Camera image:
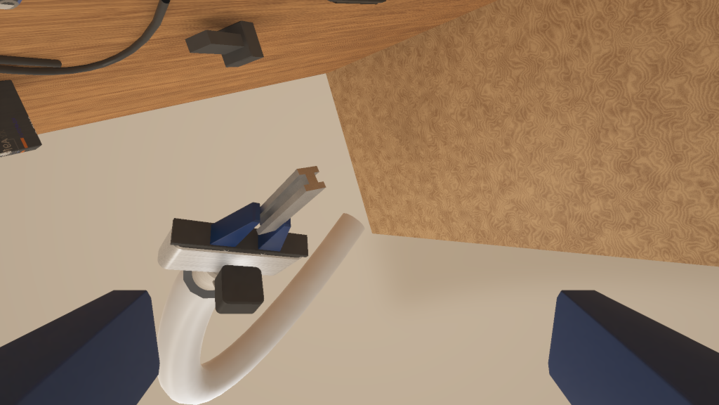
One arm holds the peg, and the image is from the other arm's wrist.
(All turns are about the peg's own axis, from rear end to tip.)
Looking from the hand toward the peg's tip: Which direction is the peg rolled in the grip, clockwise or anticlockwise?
clockwise
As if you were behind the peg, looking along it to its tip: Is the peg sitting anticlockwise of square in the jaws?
no
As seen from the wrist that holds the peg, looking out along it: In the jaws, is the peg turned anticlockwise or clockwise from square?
clockwise
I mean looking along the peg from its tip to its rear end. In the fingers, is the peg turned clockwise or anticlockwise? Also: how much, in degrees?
anticlockwise, 22 deg
